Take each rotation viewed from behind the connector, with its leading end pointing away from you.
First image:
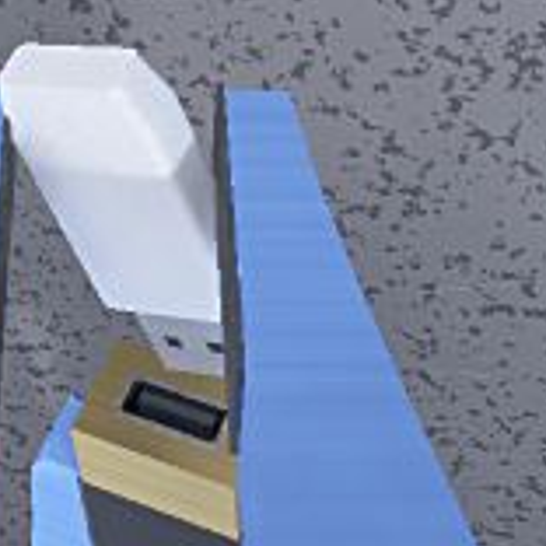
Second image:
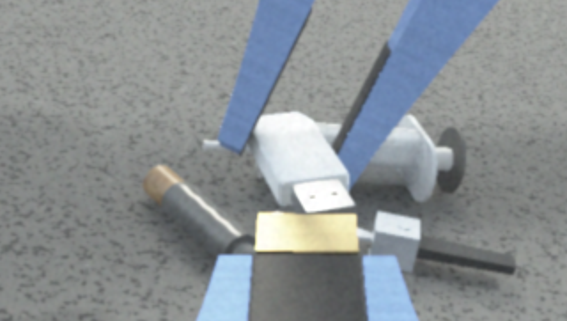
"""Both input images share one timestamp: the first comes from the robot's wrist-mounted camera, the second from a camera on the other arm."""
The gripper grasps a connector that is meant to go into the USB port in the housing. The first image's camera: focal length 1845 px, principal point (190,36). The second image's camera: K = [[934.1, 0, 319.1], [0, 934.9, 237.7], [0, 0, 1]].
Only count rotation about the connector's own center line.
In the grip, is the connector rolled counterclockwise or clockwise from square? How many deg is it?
Clockwise, 26 degrees
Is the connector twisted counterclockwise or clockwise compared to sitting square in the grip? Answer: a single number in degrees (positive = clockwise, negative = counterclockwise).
26
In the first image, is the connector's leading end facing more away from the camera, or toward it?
Away
